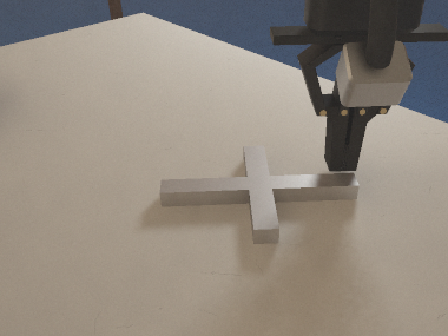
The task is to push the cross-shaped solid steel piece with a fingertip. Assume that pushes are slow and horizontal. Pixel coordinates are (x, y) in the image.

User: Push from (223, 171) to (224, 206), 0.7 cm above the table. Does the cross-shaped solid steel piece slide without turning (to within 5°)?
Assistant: No
